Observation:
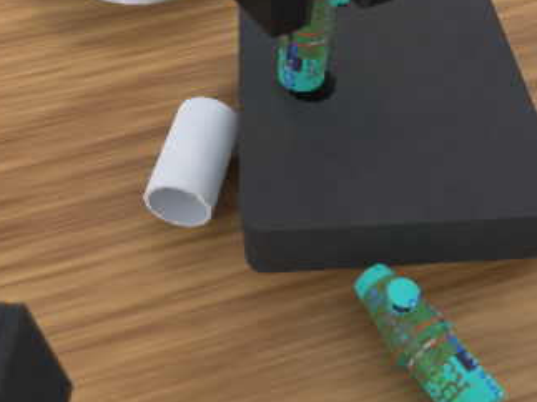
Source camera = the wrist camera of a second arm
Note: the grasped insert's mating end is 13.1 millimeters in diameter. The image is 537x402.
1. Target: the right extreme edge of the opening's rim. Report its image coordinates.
(336, 84)
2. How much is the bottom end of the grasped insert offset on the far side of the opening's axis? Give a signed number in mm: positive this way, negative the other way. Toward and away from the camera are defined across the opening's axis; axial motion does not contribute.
+0.2
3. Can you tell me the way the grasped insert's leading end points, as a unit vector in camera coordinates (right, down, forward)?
[-0.07, 0.71, 0.70]
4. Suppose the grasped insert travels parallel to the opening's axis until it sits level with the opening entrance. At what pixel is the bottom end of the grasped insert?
(300, 83)
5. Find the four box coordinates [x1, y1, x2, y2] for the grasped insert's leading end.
[279, 63, 322, 91]
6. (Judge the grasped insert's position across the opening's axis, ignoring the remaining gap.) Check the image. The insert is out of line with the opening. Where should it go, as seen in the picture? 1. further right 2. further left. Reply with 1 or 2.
1
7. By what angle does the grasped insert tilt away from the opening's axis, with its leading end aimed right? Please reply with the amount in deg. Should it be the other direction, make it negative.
-4
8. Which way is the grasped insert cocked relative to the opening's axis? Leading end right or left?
Left
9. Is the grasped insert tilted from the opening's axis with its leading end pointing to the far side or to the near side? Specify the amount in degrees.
Near side, 4°
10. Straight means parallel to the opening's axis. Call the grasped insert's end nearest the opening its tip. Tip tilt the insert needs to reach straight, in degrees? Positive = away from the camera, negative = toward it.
+4°
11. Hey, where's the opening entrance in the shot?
(311, 84)
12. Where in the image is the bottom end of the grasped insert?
(300, 77)
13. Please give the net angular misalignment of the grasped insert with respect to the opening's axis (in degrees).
6°
